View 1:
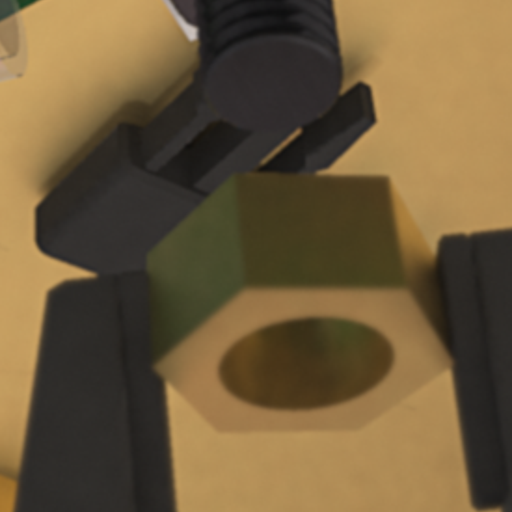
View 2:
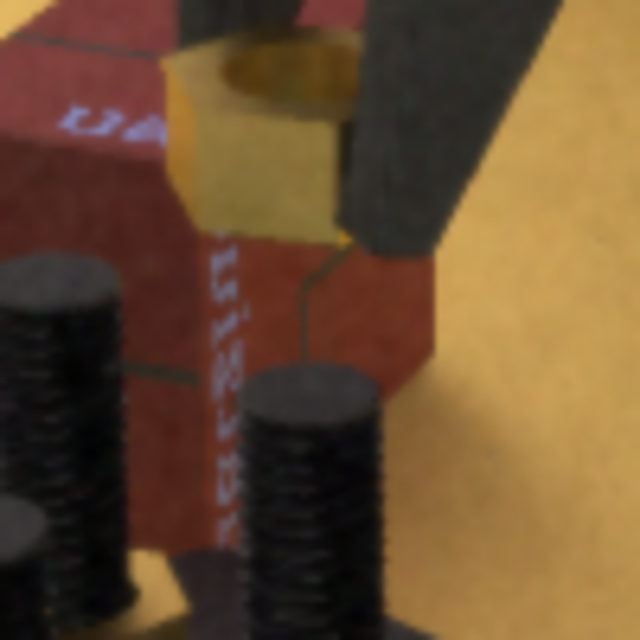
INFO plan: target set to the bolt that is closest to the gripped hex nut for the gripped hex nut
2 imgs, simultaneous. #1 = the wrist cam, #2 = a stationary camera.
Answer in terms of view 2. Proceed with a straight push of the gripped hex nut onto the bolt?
Yes. It's lined up and straight, so slide it straight on.
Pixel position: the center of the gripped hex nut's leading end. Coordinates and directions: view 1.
(293, 252)
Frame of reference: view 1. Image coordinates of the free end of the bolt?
(273, 88)
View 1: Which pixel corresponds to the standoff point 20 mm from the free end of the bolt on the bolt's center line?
(297, 287)
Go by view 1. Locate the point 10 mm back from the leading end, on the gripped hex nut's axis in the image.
(306, 363)
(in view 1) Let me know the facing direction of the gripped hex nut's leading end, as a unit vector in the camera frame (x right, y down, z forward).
[-0.11, -0.84, 0.52]
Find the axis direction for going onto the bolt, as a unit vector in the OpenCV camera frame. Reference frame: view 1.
[-0.11, -0.84, 0.52]
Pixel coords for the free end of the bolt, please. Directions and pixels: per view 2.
(309, 389)
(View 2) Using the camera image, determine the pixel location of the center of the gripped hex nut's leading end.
(305, 194)
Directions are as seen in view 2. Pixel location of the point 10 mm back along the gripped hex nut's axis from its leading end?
(302, 74)
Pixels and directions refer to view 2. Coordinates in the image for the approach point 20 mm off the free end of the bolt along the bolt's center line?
(304, 155)
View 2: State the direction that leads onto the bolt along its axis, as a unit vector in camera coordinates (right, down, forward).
[-0.03, 0.91, 0.42]
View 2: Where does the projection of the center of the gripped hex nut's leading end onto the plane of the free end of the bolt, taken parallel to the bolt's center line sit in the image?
(309, 389)
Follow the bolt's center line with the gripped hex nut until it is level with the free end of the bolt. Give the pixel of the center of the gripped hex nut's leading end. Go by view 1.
(273, 88)
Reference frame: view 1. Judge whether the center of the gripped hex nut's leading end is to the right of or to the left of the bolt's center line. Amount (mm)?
0.0 mm
